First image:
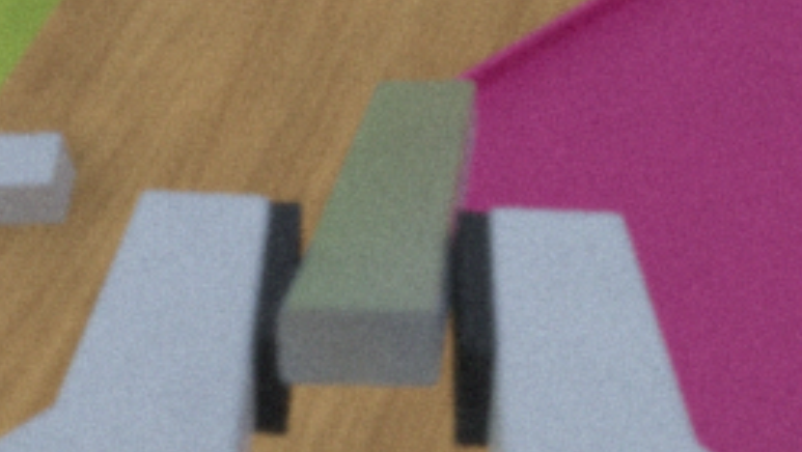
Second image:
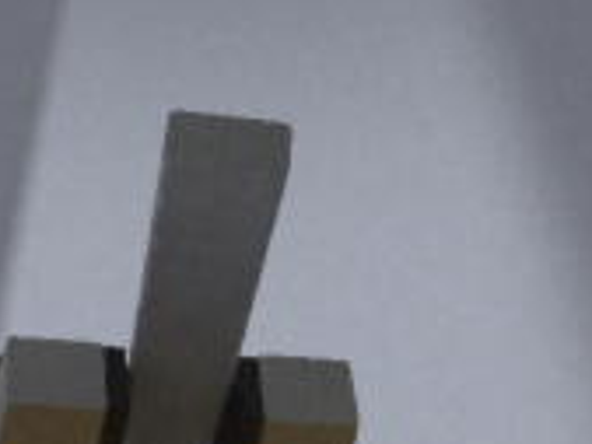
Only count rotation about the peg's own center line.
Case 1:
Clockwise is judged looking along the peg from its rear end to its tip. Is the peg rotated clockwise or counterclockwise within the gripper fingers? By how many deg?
4 deg counterclockwise
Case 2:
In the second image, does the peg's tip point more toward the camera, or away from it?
toward
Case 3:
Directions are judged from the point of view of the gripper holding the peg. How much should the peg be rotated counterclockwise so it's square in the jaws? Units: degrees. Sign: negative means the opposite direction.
-4
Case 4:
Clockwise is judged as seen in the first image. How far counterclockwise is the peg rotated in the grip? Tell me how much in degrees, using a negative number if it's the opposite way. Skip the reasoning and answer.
4
